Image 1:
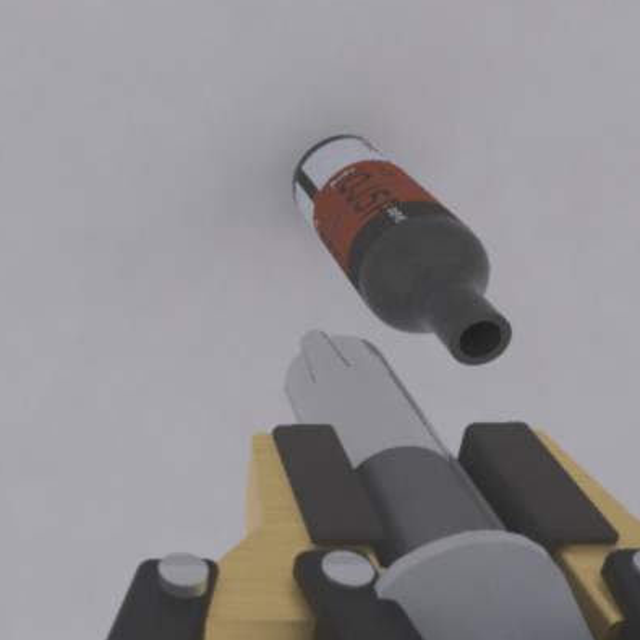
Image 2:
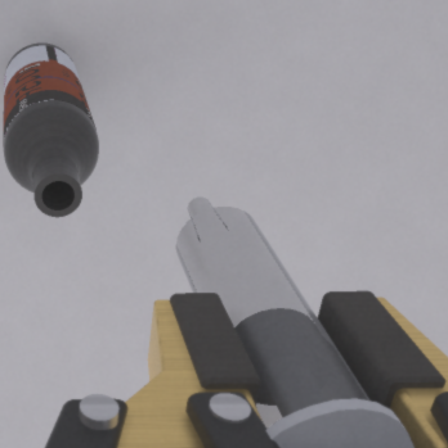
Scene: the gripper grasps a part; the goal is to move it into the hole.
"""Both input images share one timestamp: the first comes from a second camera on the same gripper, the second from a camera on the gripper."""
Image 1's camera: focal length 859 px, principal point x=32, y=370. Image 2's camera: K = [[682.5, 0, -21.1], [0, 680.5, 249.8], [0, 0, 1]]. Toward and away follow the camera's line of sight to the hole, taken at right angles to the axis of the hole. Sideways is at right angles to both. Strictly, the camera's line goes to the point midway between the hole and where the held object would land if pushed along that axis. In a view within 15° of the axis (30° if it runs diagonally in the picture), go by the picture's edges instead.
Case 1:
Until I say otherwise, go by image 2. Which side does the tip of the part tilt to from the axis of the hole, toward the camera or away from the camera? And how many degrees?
3° toward
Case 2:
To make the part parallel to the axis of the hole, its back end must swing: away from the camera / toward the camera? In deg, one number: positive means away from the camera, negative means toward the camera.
-3
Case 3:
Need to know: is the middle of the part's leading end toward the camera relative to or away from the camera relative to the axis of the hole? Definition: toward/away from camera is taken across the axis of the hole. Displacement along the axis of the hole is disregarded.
Away
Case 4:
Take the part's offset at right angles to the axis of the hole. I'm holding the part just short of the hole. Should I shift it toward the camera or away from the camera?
I should shift it toward the camera.
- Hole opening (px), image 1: x=480, y=339
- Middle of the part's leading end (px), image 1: x=313, y=342
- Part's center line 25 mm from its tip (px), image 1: x=357, y=419
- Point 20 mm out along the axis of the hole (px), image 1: x=537, y=403
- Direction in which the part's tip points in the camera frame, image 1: [0.05, -0.45, 0.89]
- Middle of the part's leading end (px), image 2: x=198, y=206
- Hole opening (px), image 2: x=58, y=195
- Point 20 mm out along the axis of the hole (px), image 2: x=65, y=242
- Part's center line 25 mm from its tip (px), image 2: x=235, y=276
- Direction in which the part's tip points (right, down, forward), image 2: [0.02, -0.54, 0.84]
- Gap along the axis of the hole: 3 mm
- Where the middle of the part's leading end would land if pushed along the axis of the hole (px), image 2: x=195, y=200
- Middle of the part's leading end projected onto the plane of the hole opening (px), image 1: x=309, y=334
